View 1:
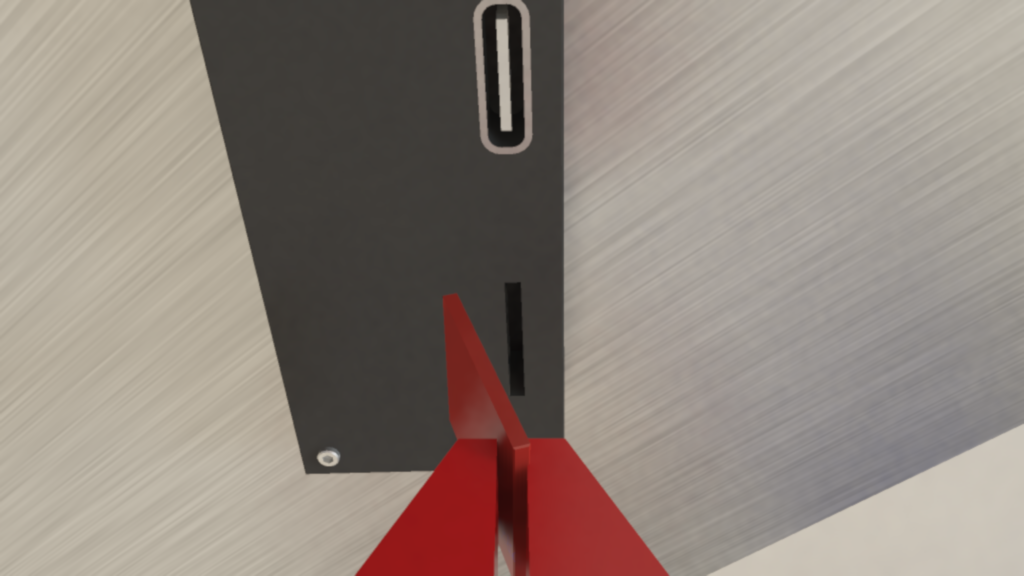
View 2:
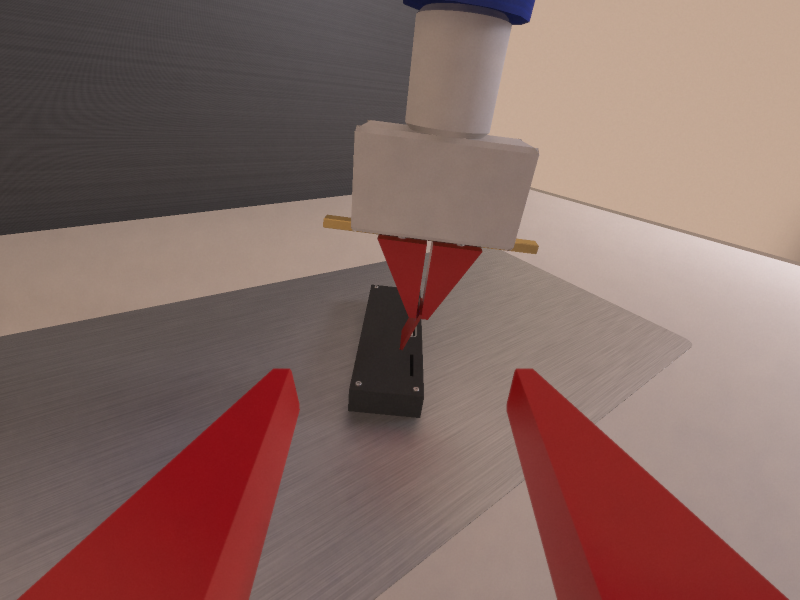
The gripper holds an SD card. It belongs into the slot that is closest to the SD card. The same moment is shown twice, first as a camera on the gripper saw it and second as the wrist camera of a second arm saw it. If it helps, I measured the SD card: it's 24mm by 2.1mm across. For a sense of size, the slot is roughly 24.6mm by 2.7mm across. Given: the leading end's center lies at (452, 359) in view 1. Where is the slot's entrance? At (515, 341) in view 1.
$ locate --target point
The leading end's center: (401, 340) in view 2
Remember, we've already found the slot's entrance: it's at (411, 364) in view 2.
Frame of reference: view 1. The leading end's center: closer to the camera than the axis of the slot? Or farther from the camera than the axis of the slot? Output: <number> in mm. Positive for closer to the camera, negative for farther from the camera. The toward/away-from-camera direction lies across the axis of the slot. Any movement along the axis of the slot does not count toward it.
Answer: 8
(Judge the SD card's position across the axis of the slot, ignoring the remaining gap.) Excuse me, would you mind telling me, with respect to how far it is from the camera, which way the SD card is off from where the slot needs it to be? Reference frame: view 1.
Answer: Too near the camera
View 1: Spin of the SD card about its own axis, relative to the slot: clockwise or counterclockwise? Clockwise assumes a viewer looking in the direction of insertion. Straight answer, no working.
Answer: clockwise
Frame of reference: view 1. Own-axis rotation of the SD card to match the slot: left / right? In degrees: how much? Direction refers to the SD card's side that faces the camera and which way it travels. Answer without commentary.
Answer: left, 2°
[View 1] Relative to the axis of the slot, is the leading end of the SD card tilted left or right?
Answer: left
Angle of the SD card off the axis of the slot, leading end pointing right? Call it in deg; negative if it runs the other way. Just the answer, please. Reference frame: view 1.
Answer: -18
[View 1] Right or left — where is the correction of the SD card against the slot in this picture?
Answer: Right
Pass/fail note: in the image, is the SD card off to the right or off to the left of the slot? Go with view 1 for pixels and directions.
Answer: Off to the left
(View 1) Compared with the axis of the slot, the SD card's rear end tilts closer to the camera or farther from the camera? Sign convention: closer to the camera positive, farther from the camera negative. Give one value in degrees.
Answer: 1
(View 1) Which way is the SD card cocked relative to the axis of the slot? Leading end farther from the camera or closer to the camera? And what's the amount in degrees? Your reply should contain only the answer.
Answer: farther, 1°
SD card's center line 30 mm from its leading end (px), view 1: (516, 505)
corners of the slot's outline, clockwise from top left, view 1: (504, 282), (521, 282), (525, 395), (509, 396)
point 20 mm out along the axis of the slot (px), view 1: (515, 424)
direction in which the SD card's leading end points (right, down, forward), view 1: [-0.32, -0.54, 0.78]
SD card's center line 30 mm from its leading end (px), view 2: (419, 308)
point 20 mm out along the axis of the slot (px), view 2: (415, 342)
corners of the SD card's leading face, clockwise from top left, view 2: (401, 330), (404, 331), (402, 350), (399, 349)
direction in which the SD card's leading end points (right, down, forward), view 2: [-0.42, 0.78, 0.47]
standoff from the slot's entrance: 15 mm
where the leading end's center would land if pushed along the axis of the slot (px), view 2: (399, 356)
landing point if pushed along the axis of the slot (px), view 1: (457, 301)
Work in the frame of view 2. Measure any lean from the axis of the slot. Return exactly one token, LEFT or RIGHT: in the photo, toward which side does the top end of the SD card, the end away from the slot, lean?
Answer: RIGHT
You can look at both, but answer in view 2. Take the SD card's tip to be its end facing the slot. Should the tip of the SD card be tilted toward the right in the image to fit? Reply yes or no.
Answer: yes
